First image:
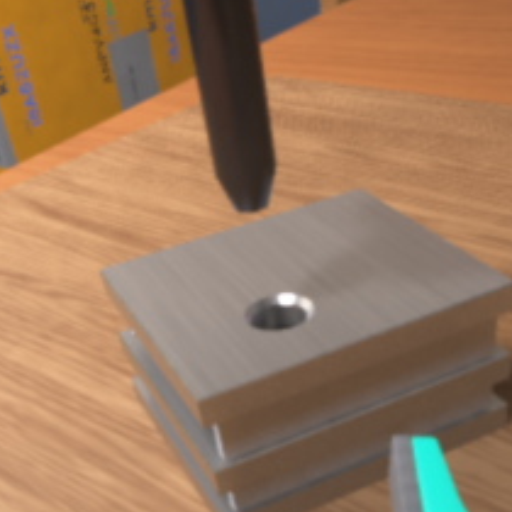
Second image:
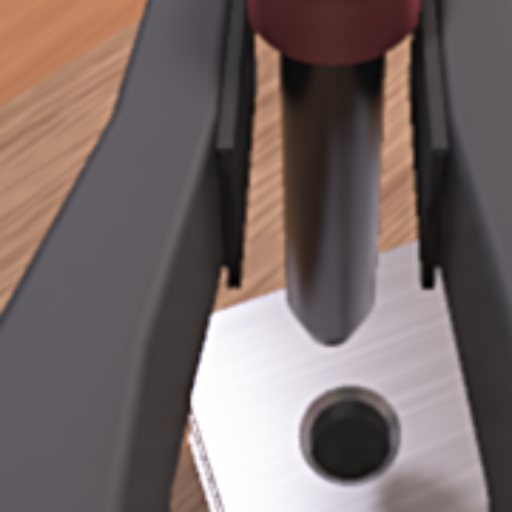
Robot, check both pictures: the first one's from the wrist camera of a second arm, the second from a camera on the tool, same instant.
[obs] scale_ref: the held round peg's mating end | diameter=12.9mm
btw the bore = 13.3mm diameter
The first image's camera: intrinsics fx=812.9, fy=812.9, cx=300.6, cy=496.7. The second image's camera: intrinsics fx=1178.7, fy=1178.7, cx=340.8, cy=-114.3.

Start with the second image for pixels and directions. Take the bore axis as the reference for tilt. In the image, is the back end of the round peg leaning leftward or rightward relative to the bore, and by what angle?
Rightward, 3°
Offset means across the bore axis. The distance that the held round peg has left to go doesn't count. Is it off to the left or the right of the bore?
left
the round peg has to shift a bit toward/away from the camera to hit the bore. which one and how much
toward, 2.6 mm
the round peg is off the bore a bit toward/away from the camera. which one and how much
away, 2.6 mm
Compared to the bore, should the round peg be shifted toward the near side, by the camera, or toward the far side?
Toward the near side, 2.6 mm.
